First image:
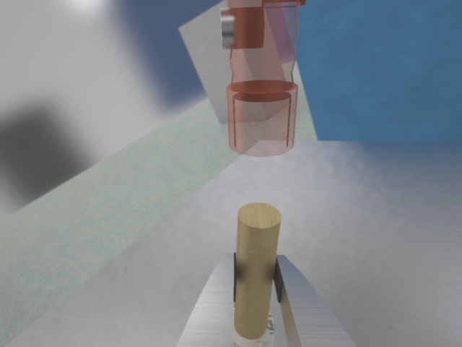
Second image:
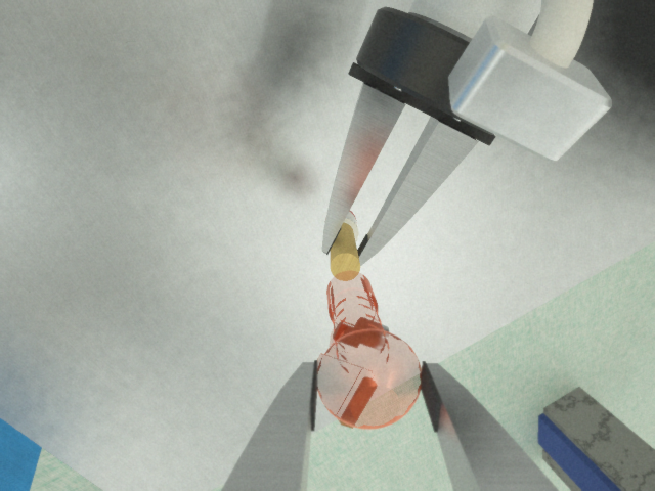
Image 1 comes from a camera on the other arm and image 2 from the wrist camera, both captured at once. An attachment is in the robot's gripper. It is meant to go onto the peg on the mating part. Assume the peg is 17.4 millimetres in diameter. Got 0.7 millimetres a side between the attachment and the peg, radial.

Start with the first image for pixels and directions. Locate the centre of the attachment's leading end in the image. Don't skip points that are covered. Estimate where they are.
(261, 143)
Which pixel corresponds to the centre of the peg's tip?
(259, 214)
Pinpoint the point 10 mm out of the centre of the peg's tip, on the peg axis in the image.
(261, 193)
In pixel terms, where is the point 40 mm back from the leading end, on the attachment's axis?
(262, 11)
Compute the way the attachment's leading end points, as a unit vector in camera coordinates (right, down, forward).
[0.04, 0.88, 0.48]
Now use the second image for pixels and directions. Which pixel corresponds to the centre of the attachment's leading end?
(349, 291)
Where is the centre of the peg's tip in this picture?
(345, 267)
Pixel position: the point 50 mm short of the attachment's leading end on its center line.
(362, 348)
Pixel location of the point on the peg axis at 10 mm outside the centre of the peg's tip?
(346, 273)
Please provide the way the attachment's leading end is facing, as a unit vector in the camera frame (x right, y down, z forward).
[-0.05, -0.34, 0.94]
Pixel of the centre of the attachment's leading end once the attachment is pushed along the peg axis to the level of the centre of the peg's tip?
(346, 269)
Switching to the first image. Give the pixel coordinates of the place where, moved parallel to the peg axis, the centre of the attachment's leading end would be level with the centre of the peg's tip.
(255, 213)
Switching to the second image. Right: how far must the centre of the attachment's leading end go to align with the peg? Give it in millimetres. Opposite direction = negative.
-0.7
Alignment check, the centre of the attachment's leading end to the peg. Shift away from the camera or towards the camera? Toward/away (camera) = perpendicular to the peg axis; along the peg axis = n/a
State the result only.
towards
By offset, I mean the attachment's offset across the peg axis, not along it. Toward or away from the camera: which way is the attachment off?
Away from the camera
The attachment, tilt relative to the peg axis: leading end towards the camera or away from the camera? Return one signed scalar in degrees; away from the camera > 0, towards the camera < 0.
-1.5
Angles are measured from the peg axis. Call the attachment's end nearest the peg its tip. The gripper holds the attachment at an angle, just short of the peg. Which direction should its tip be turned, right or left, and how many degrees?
Right, 3.0 degrees
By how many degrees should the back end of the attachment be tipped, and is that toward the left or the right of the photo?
3.0°, toward the left.
